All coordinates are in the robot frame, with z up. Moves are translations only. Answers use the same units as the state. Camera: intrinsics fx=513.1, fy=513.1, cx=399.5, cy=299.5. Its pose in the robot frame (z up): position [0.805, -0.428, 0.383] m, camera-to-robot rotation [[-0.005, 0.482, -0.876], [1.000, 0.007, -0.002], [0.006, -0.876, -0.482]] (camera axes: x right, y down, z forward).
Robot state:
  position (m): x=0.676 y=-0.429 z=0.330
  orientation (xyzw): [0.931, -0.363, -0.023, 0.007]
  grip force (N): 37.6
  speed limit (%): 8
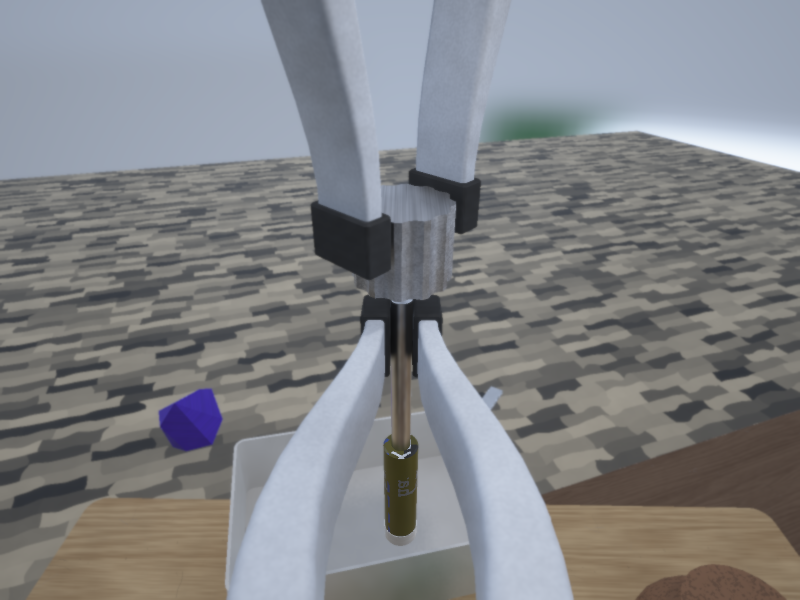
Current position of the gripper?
x=0.676 y=-0.429 z=0.330
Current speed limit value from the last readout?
8%
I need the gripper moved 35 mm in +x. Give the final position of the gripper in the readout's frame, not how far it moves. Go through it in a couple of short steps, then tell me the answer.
Now at x=0.676 y=-0.429 z=0.330
Move by x=0.035 y=0.000 z=0.000
x: 0.676 + 0.035 = 0.711
y: -0.429 + 0.000 = -0.429
z: 0.330 + 0.000 = 0.330
=> x=0.711 y=-0.429 z=0.330
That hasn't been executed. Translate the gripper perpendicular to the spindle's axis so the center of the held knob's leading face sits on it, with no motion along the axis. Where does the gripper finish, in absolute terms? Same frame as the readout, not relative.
x=0.676 y=-0.429 z=0.330
